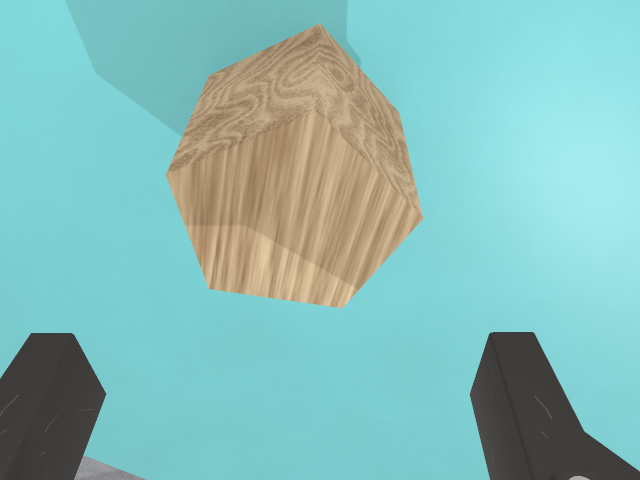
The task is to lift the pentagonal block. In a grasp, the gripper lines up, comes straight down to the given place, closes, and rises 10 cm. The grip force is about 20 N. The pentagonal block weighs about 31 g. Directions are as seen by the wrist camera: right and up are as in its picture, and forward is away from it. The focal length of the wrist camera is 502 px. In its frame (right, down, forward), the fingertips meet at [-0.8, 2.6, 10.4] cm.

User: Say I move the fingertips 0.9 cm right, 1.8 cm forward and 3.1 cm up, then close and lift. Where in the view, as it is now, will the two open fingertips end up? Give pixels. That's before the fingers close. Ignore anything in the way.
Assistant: [161, 219] and [490, 217]

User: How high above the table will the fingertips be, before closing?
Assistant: 1.4 cm

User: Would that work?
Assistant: Yes

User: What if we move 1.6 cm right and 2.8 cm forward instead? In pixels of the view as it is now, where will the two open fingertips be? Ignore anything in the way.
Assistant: [200, 339] and [506, 339]

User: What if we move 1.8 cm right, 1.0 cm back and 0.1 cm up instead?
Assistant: [162, 371] and [591, 371]

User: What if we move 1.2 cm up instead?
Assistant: [91, 310] and [478, 309]
